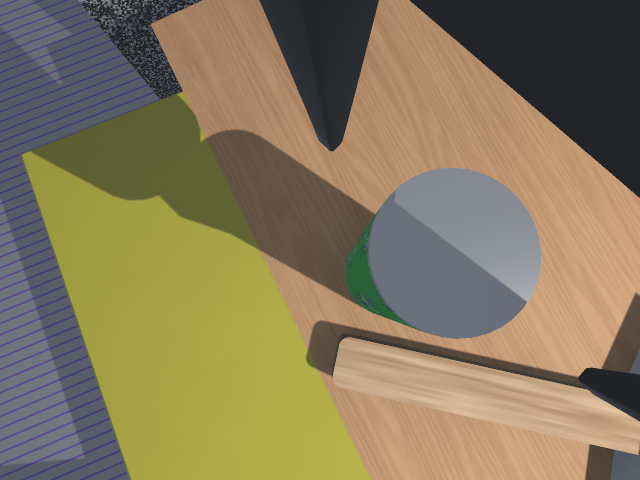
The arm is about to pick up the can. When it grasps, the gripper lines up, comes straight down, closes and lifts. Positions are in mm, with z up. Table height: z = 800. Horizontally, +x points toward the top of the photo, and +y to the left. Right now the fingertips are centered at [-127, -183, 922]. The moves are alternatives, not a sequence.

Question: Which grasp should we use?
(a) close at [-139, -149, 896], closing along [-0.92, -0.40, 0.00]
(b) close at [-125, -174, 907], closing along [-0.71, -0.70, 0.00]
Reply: (b)

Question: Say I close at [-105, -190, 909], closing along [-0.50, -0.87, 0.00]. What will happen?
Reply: It slips out as the fingers close.

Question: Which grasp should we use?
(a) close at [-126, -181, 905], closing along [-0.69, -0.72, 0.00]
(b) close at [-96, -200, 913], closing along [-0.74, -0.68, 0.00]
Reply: (a)

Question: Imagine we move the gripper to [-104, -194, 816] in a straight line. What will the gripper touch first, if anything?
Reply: The can

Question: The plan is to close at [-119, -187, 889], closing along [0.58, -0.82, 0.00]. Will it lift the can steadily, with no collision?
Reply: Yes

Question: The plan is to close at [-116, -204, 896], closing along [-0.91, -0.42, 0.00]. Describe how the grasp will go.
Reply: A finger catches its edge, and pushes it aside.

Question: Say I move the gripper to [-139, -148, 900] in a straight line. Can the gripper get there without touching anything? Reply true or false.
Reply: true

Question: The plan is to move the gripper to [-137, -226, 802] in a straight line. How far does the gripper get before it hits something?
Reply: About 91 mm

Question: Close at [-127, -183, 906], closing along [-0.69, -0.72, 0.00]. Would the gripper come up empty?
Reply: No.

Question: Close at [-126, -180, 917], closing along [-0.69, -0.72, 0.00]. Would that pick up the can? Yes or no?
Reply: Yes

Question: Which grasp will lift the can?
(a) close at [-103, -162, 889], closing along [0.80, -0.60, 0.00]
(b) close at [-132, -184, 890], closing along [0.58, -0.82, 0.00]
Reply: (b)
